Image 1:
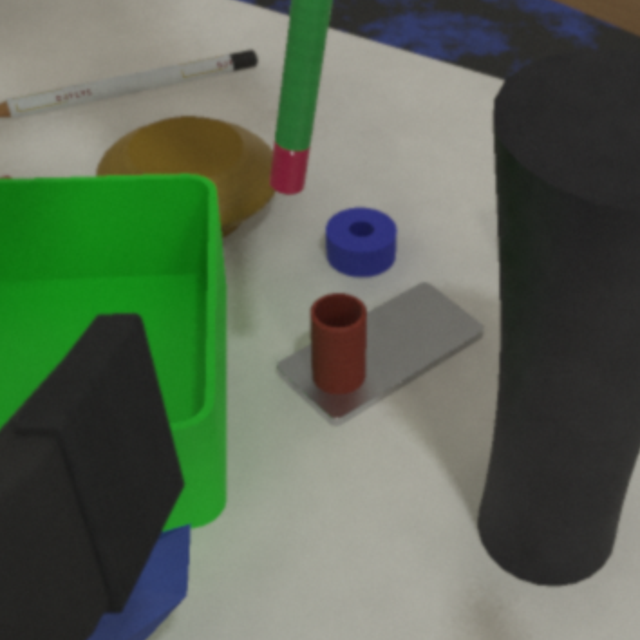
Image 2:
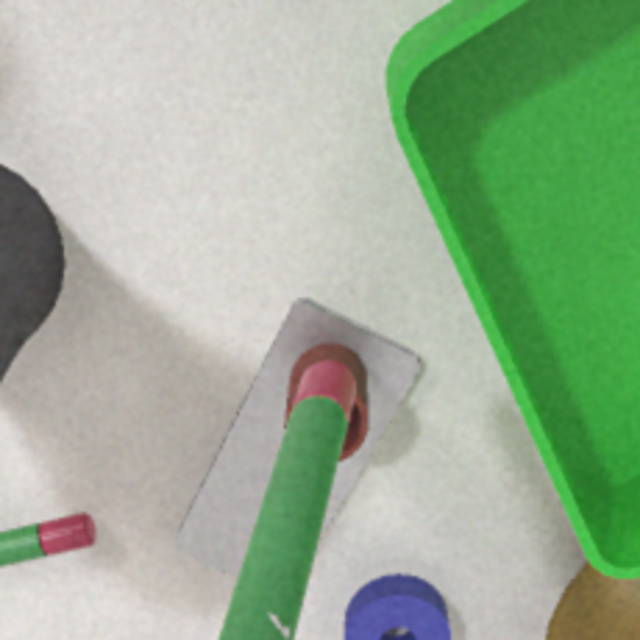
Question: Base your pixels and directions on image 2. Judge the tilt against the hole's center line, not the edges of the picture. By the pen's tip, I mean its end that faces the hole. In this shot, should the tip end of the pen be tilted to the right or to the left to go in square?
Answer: It should be tilted to the left.

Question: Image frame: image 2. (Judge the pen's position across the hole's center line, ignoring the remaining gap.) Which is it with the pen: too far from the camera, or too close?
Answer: Too close to the camera, 31 mm.

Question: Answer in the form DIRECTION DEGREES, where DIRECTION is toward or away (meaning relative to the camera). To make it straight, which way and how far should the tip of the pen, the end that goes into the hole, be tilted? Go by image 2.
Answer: away 7
